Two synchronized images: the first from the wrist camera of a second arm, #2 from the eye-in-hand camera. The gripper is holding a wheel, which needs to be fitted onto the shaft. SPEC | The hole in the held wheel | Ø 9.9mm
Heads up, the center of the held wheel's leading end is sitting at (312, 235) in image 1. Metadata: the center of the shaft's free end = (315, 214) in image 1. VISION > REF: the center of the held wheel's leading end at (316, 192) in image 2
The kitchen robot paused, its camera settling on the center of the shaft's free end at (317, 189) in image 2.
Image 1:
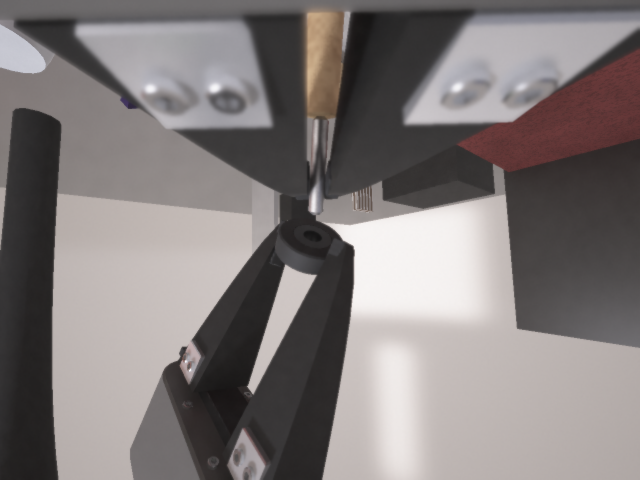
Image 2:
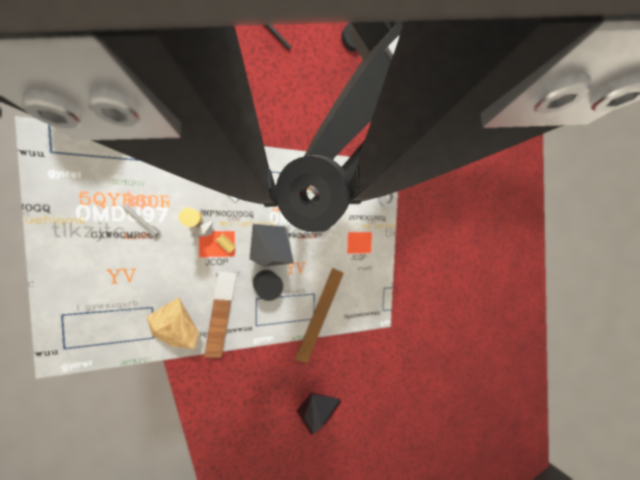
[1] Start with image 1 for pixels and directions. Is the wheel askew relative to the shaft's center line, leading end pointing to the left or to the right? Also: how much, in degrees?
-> 13 degrees right
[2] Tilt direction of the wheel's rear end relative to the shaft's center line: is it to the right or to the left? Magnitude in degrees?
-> 13 degrees left
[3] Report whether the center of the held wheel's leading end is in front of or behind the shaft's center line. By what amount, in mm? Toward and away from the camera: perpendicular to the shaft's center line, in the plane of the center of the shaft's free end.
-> 1.1 mm behind
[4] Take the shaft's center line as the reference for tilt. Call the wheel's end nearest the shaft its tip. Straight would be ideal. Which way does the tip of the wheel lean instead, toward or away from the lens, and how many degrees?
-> Toward the lens, 17°
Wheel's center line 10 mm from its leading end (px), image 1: (307, 250)
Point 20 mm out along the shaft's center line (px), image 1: (314, 252)
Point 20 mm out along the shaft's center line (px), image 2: (320, 194)
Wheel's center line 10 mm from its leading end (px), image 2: (309, 195)
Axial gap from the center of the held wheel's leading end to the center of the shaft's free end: 11.6 mm
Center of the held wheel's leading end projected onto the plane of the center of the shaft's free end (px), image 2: (315, 189)
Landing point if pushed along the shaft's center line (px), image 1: (313, 213)
